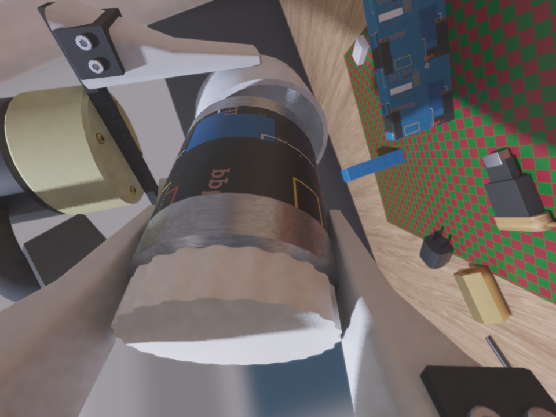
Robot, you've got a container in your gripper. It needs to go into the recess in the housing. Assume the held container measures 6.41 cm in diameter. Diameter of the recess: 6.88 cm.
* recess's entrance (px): [264, 149]
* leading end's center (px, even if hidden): [251, 156]
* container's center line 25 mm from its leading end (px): [248, 189]
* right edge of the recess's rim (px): [323, 132]
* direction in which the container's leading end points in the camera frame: [-0.01, -0.74, 0.67]
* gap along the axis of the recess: 9.4 mm
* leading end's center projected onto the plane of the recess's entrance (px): [249, 146]
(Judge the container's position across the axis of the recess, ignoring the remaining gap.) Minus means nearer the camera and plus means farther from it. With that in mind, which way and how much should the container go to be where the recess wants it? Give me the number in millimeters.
+4.4 mm
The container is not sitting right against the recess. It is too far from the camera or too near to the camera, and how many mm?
Too near to the camera, by 4.4 mm.
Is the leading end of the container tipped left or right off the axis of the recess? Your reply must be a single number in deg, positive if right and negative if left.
+12
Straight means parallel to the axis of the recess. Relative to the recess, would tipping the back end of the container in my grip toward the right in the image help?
Yes
